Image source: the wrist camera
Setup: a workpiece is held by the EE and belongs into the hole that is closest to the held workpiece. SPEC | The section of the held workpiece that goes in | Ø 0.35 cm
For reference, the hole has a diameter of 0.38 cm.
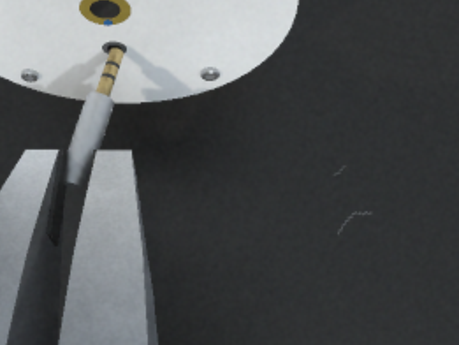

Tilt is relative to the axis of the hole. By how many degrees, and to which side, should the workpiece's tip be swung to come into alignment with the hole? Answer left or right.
12 degrees, left
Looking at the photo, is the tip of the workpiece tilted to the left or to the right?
To the right.
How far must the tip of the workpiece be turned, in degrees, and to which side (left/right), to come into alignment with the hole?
12 degrees, left
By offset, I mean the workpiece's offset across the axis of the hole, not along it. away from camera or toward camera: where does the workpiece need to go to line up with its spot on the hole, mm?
away from camera, 1.9 mm
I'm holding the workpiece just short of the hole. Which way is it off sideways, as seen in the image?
Right.
